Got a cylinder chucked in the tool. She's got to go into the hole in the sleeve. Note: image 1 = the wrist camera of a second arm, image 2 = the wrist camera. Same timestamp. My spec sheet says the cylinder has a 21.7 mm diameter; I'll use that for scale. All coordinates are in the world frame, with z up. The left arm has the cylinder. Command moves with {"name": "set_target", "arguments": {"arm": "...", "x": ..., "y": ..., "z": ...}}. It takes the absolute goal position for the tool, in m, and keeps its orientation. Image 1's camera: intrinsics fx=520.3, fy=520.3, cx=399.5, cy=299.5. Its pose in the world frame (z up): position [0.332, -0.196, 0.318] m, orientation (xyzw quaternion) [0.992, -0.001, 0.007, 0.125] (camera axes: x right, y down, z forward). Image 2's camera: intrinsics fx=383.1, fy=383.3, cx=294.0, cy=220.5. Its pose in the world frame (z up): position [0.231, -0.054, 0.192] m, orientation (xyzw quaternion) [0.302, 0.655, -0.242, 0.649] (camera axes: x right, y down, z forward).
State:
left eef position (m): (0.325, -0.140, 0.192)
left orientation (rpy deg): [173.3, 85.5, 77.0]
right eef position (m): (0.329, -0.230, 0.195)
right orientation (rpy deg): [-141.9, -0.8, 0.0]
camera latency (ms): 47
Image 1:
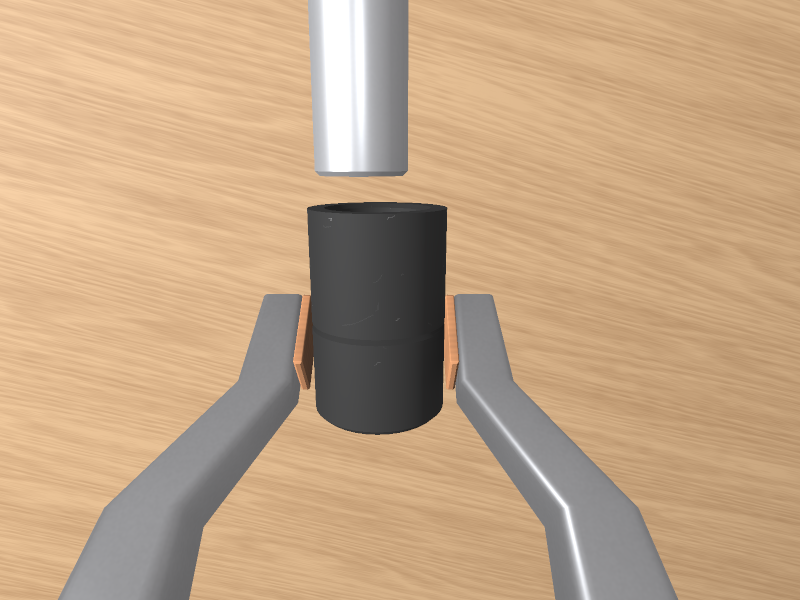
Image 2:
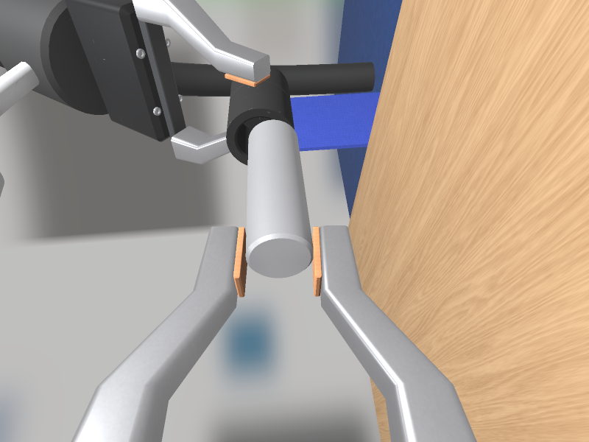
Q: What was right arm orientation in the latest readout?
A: [-141.9, -0.8, 0.0]
